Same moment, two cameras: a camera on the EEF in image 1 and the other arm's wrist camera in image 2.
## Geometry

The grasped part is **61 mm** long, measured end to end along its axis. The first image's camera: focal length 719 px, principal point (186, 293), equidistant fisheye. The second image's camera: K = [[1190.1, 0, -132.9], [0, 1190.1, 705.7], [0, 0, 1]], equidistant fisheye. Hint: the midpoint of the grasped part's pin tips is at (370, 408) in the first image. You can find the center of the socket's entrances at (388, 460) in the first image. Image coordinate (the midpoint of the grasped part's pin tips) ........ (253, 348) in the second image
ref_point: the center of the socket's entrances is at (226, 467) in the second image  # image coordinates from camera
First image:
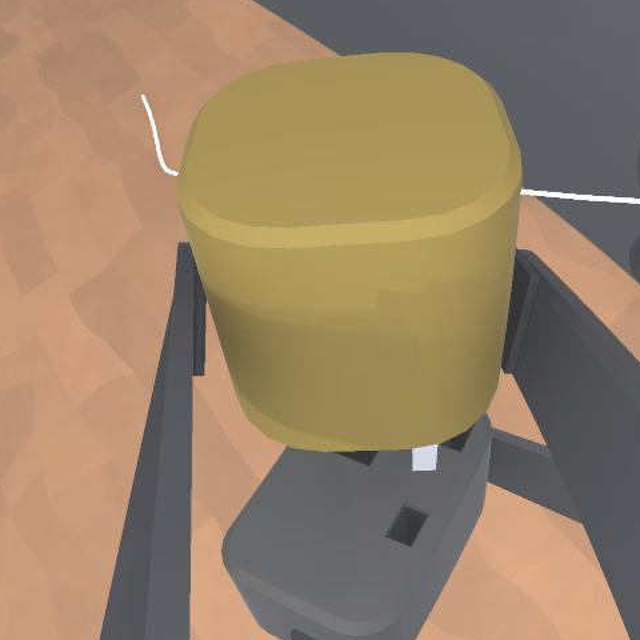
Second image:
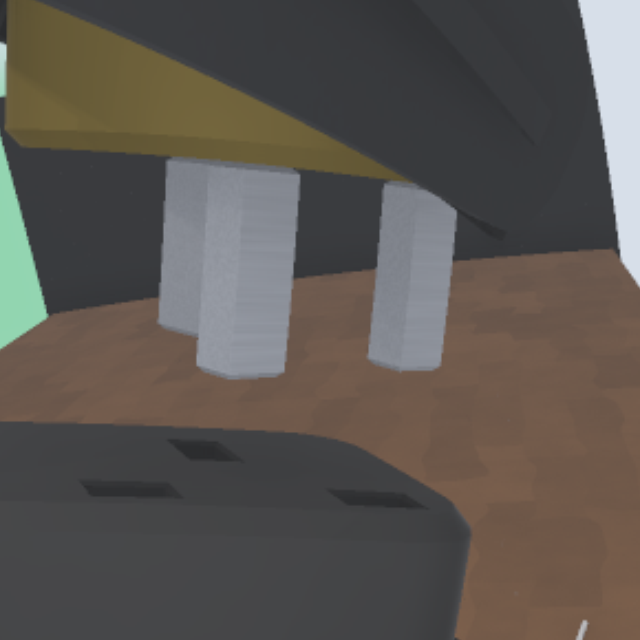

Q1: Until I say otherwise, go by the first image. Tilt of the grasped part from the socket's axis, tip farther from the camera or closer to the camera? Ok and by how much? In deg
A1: farther, 1°
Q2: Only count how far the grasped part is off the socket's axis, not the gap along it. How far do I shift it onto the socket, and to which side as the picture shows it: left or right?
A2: 2 mm to the right
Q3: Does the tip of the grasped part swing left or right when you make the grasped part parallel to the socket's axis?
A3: right
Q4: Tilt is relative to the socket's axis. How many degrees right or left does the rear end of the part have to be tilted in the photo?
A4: 3° left.
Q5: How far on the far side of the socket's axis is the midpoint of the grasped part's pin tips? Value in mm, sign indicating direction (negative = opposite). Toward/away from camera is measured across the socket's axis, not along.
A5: 5
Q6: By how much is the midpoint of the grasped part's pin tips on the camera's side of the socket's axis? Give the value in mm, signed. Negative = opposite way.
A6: -5
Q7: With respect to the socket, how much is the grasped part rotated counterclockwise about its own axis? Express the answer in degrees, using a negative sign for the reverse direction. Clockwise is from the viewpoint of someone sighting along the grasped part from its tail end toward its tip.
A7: 27
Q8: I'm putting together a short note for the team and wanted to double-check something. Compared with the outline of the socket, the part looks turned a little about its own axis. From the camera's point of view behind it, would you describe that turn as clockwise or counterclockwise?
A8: Counterclockwise
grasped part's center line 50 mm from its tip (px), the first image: (352, 193)
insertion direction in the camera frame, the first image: [0.27, 0.71, 0.65]
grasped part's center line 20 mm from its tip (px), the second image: (267, 136)
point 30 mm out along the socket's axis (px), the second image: (245, 135)
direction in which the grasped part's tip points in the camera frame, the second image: [0.00, 0.89, 0.46]
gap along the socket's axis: 10 mm
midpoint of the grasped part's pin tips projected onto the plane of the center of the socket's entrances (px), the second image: (244, 457)
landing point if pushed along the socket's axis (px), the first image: (374, 439)
